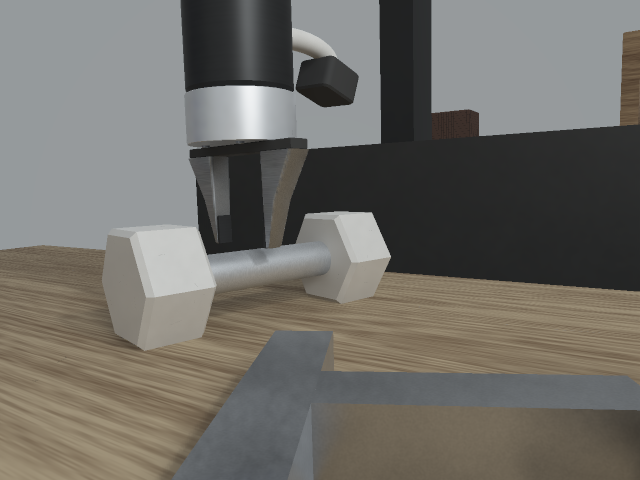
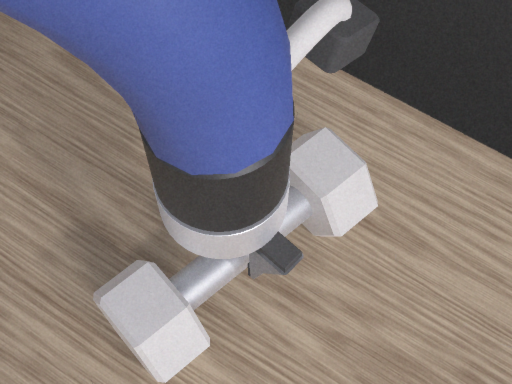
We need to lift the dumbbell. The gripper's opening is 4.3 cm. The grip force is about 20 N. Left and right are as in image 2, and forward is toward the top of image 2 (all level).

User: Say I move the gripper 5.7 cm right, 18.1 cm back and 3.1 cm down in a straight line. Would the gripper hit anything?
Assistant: Yes
